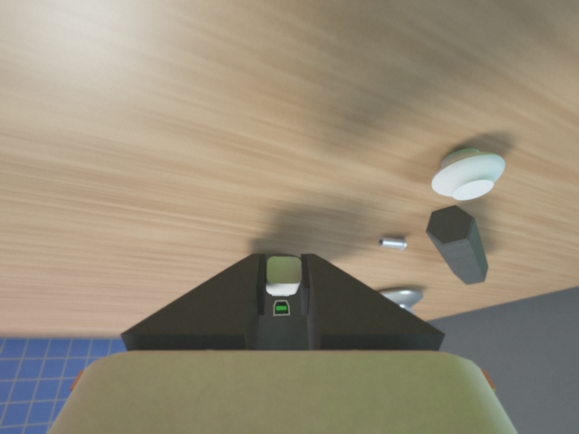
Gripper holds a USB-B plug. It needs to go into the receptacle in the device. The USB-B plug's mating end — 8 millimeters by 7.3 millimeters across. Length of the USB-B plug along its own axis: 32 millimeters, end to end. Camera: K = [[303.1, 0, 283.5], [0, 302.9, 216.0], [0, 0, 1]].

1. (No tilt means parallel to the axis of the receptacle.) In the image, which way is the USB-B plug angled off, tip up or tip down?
Tip up
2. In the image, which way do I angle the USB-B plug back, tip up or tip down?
Tip down
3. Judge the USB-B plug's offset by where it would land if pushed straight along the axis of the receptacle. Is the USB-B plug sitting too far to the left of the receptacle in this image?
Yes
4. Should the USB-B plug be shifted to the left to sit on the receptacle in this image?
No
